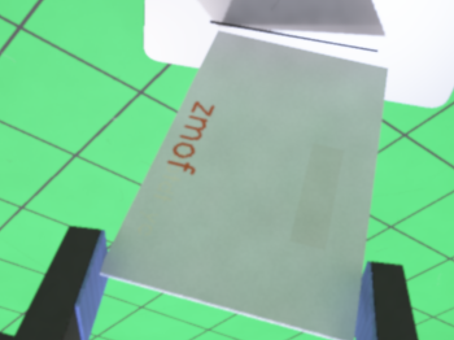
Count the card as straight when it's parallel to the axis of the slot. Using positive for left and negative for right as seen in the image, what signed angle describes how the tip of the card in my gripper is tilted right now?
-9°
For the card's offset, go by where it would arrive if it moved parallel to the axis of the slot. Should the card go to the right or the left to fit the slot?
It should go to the left.
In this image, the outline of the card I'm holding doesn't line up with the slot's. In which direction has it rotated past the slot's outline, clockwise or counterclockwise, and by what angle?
Counterclockwise, 4°.
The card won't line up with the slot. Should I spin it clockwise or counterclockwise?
Spin it 4° clockwise.
